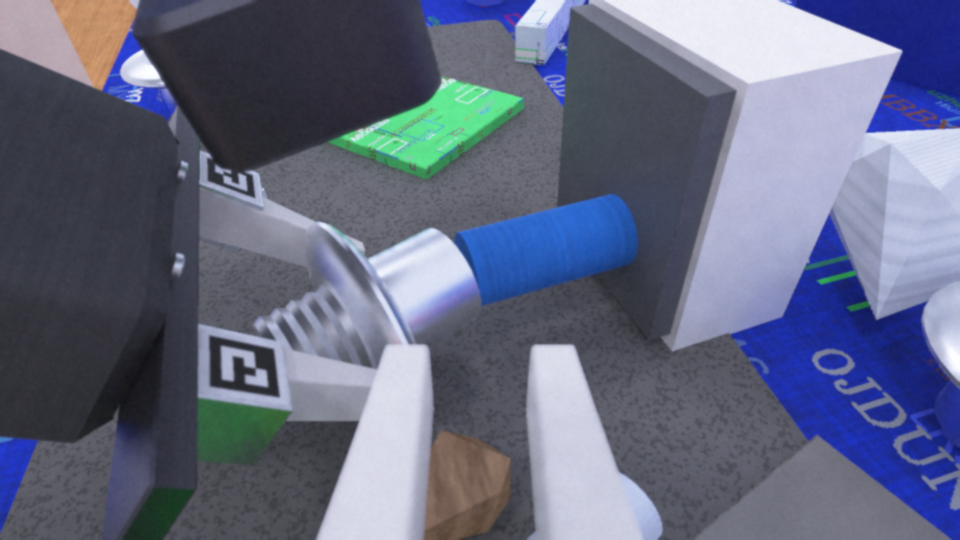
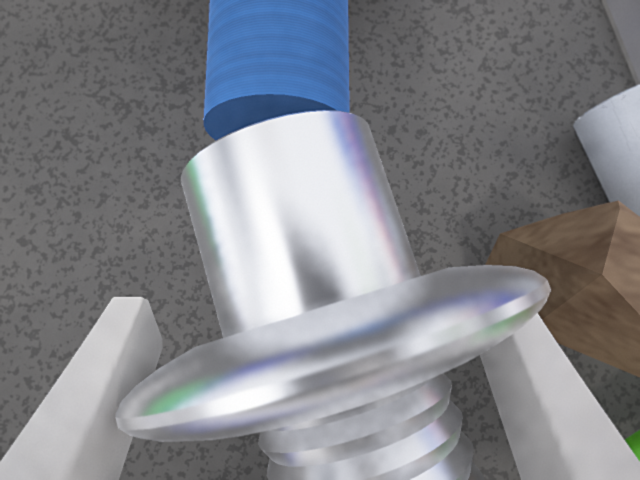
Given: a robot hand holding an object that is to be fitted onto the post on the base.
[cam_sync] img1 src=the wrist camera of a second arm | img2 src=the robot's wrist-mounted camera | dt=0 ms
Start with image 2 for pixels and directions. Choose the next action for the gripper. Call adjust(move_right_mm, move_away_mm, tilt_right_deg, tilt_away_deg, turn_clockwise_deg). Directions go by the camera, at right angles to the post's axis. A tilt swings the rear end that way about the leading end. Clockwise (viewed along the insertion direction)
adjust(-0.1, 0.0, -17, 0, 0)
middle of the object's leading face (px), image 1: (451, 274)
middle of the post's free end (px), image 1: (466, 270)
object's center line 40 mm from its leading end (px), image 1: (319, 346)
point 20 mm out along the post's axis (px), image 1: (396, 288)
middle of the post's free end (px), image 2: (277, 130)
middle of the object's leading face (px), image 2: (277, 159)
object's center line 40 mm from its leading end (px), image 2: (361, 431)
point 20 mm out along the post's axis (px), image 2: (275, 263)
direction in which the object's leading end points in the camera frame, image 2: [-0.30, -0.94, 0.15]
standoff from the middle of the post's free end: 4.5 mm
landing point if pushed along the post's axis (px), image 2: (278, 130)
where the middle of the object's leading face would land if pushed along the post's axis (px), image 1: (466, 270)
